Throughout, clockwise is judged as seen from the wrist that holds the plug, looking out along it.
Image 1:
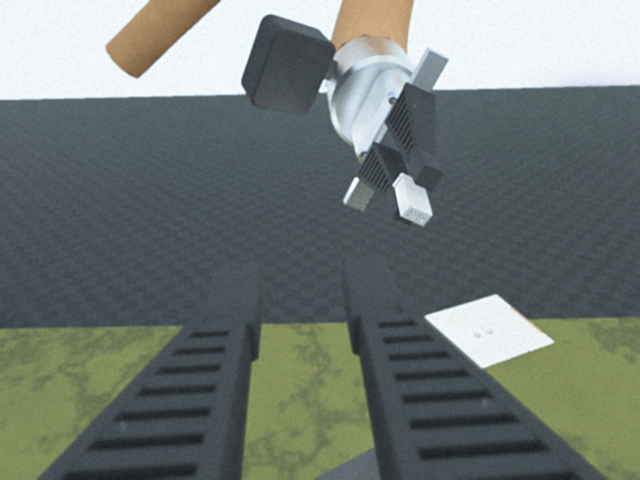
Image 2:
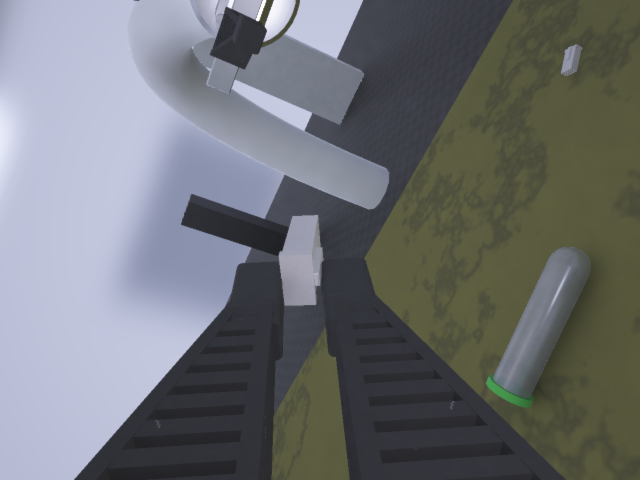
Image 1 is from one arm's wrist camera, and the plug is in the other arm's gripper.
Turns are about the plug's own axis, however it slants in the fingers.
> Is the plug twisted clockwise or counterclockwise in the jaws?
counterclockwise
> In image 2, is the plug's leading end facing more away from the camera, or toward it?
away
